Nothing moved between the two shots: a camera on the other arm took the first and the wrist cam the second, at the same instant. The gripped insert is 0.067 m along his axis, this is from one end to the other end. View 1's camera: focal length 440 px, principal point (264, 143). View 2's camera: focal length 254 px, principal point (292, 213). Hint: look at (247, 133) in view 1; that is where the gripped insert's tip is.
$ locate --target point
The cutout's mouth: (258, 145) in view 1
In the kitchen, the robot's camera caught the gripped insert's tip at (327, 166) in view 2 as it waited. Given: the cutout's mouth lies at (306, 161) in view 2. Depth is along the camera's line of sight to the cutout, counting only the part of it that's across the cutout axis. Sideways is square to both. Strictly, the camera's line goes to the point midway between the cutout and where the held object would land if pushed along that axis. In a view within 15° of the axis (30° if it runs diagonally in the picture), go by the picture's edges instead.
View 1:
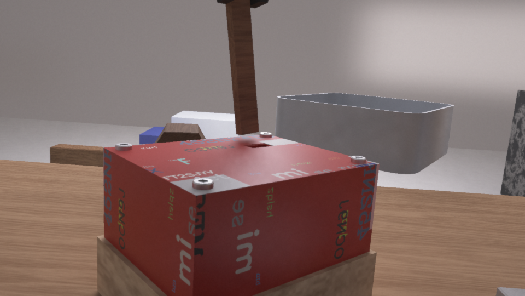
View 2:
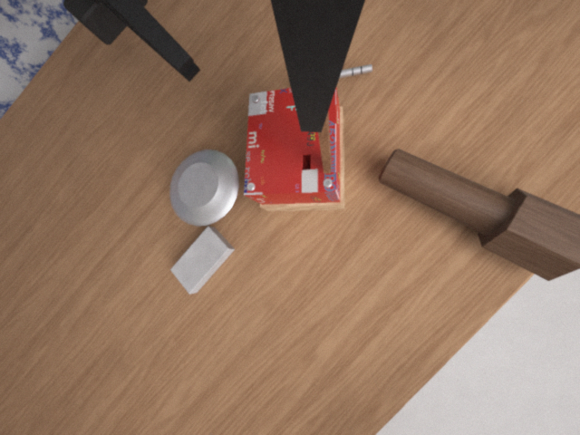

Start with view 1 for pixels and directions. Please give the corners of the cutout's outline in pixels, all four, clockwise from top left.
(244, 145), (264, 143), (272, 145), (253, 147)
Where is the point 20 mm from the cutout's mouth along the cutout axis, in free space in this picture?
(261, 97)
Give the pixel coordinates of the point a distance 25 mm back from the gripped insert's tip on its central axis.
(243, 76)
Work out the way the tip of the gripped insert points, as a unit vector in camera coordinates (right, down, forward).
[0.07, 0.98, 0.19]
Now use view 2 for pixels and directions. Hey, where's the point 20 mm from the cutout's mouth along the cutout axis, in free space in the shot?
(299, 150)
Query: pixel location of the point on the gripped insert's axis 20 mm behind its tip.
(326, 151)
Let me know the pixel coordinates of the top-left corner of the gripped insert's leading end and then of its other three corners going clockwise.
(324, 160), (331, 160), (330, 173), (323, 173)
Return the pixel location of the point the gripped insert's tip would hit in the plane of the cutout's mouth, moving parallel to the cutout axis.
(328, 168)
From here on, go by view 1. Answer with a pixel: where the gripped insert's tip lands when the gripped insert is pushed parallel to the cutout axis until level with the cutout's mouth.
(247, 138)
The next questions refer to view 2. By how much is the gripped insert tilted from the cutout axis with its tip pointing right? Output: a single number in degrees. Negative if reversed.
-7
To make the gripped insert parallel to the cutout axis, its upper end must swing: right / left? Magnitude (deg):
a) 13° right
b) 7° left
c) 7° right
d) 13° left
b
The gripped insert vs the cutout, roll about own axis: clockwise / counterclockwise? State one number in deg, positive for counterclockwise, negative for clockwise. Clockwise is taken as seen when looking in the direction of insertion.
-2
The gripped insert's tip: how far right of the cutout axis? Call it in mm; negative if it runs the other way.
+11.2
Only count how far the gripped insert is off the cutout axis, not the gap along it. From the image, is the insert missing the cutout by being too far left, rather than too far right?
No
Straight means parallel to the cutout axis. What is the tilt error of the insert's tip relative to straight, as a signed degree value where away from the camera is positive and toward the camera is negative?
-4°
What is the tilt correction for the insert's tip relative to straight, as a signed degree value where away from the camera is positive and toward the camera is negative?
+4°
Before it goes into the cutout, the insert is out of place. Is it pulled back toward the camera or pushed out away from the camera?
Pulled back
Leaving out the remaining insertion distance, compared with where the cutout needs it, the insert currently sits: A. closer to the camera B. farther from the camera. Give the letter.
A
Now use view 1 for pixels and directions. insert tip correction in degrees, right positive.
-7
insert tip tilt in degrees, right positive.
7
